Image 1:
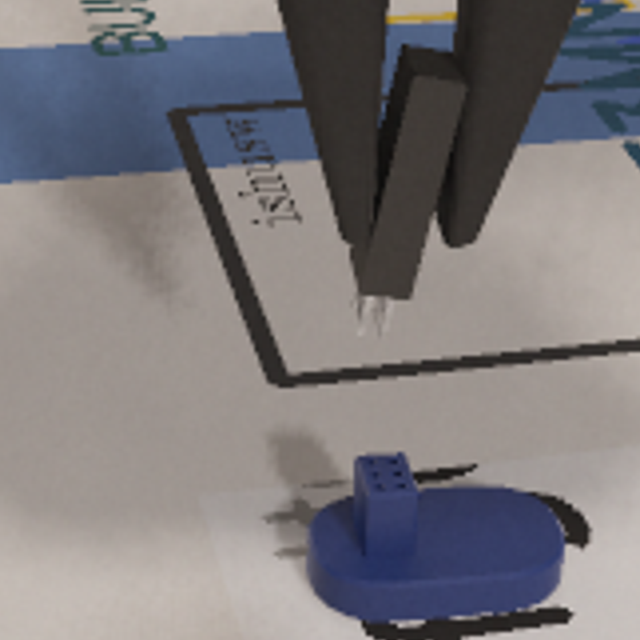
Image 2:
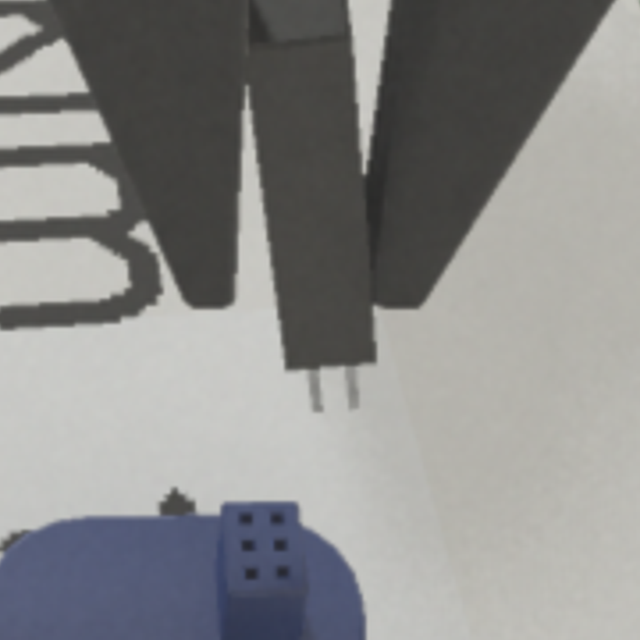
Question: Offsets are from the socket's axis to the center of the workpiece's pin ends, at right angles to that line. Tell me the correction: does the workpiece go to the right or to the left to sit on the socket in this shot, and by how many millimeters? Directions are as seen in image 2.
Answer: To the left, 3 millimeters

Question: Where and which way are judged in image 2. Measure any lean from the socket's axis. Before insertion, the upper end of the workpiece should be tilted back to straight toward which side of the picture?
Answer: Right
